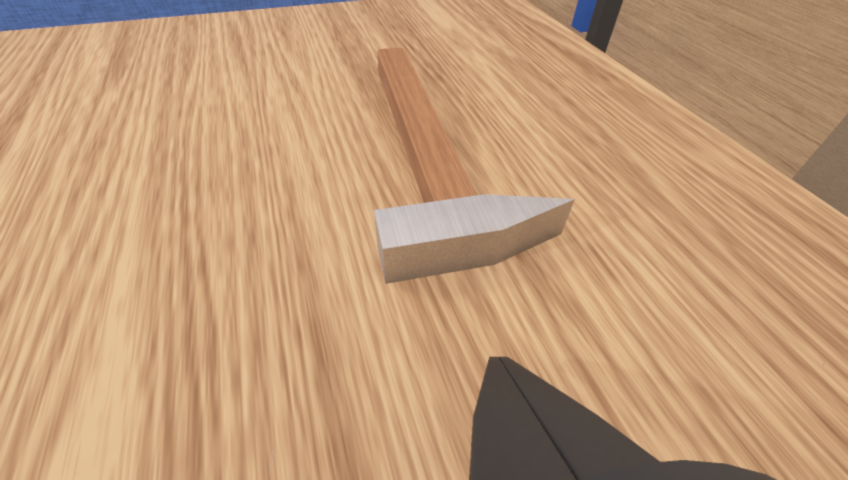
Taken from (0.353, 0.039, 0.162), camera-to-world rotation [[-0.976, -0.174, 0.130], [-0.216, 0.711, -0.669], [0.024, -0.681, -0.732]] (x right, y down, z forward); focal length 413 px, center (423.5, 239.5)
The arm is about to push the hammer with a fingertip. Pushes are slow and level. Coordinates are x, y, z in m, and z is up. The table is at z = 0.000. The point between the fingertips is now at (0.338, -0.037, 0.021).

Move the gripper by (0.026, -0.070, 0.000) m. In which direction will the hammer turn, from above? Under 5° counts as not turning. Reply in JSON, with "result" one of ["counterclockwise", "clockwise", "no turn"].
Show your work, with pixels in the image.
The push goes from (497, 361) to (459, 219).
In the image, it goes mostly up.
The center of mass is at (452, 217). Projected to the push's height, it's at (453, 205).
The push's line passes through the center of mass.
Pushing up, through the center of mass, slides it with almost no turn.
Answer: {"result": "no turn"}
